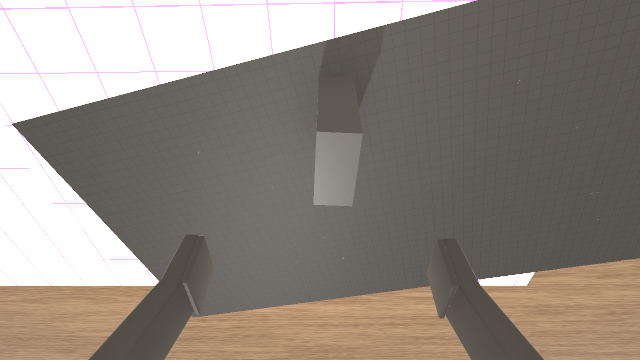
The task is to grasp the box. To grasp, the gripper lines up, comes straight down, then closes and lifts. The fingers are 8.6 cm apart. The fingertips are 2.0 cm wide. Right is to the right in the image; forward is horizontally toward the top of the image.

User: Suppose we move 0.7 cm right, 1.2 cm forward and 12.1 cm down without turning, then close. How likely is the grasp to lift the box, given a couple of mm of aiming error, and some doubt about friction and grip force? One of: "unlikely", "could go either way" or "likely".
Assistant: unlikely

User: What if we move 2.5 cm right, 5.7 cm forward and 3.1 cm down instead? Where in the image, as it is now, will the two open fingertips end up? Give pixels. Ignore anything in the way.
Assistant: [269, 80] and [512, 84]

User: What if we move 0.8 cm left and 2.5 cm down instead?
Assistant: [207, 207] and [400, 210]

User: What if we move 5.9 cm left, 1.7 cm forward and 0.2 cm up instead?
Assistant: [31, 223] and [274, 226]

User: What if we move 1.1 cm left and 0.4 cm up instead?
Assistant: [178, 259] and [404, 263]

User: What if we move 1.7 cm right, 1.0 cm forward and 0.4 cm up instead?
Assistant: [247, 243] and [487, 247]

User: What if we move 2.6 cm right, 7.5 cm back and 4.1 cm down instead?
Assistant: [293, 278] and [432, 280]

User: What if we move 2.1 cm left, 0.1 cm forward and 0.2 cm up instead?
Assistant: [153, 254] and [377, 257]

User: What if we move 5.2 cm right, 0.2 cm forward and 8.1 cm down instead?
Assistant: [337, 138] and [489, 140]
